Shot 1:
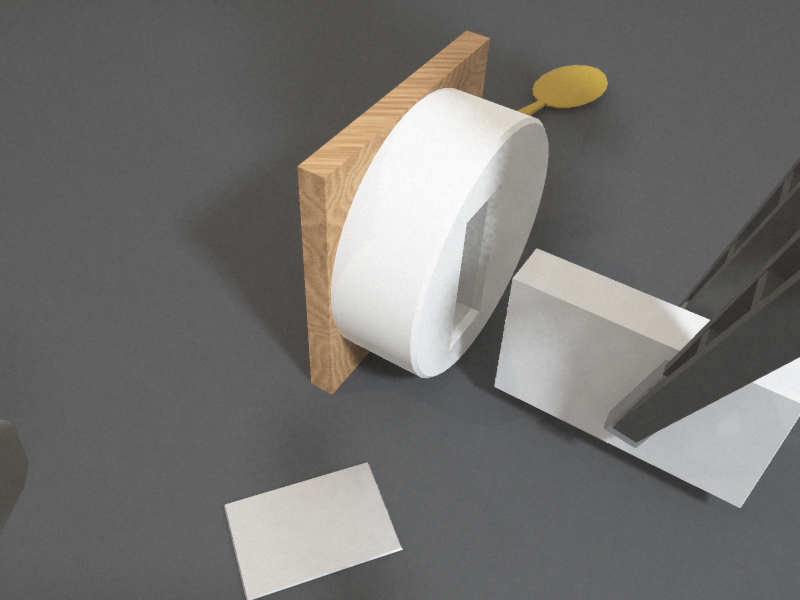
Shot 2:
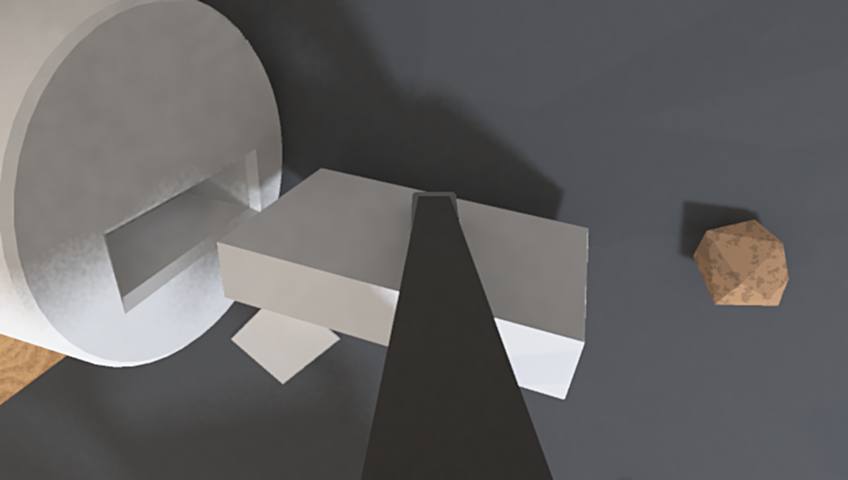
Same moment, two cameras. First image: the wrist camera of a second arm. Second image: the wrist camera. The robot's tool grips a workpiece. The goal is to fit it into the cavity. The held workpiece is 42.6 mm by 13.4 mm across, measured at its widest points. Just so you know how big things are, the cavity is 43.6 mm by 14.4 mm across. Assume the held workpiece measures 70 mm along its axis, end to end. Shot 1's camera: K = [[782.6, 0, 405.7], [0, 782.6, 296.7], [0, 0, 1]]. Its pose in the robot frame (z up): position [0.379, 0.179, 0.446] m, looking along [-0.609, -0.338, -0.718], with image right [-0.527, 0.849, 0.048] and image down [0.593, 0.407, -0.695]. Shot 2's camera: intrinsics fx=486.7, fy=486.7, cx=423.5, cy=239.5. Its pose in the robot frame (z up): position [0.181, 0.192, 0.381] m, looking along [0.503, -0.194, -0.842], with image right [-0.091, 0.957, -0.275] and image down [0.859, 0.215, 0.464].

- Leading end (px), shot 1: (514, 320)
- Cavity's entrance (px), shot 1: (473, 272)
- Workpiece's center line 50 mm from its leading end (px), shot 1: (695, 403)
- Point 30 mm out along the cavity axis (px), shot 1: (576, 318)
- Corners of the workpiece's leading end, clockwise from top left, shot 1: (536, 248), (515, 356), (494, 386), (512, 278)
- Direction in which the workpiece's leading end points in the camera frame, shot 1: [-0.84, -0.40, 0.36]
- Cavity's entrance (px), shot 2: (199, 220)
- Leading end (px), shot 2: (278, 224)
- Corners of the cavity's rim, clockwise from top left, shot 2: (114, 236), (252, 158), (256, 208), (131, 300)
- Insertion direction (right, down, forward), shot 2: [-0.96, -0.21, 0.19]
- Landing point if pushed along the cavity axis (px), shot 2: (224, 212)
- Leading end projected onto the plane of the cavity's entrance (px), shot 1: (467, 299)

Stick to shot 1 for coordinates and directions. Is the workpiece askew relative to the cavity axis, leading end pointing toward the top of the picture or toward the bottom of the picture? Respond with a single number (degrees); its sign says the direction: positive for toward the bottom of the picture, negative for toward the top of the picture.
1

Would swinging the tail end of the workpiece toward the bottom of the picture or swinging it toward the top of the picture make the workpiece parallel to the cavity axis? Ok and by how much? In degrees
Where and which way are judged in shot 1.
Down, 1°

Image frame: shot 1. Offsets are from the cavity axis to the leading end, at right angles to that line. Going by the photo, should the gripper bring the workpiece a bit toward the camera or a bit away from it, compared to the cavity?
A bit toward the camera, 4.9 mm.

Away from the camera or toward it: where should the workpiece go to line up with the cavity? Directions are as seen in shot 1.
Toward it

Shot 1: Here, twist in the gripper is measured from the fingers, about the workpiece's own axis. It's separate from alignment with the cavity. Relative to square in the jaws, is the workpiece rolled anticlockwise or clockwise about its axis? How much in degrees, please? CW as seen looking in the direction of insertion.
Clockwise, 1°

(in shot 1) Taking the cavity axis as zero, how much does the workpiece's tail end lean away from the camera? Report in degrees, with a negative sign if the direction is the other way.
-1

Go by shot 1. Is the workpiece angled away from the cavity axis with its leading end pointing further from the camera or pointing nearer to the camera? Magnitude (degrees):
Further, 1°
